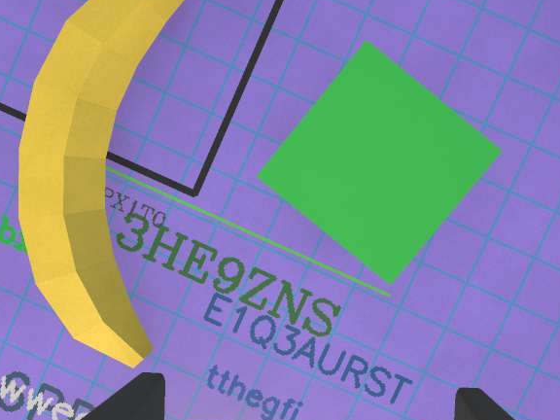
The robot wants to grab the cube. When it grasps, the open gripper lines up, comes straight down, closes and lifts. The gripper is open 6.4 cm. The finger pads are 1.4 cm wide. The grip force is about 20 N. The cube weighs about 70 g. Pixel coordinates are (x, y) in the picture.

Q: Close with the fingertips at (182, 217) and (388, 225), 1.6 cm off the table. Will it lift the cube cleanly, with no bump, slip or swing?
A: No
